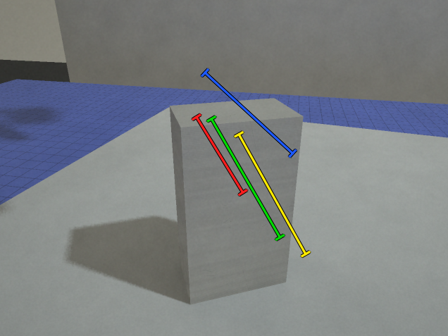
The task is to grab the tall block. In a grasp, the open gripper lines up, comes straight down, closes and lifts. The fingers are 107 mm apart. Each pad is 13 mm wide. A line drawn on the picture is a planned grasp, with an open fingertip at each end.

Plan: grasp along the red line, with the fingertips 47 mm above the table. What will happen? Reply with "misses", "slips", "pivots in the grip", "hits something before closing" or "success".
hits something before closing
